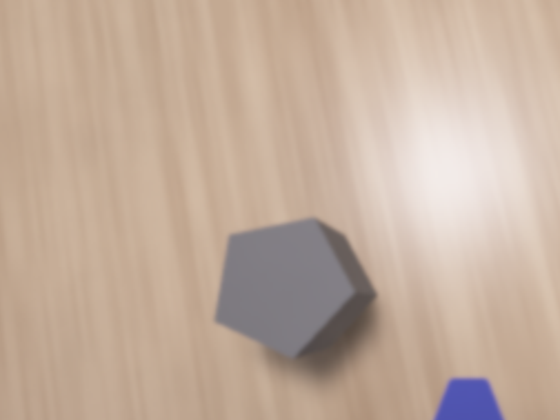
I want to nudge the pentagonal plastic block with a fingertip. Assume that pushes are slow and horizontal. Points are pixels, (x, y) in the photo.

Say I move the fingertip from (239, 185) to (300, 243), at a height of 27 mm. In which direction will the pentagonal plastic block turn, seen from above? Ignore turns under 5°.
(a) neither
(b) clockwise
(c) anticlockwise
b
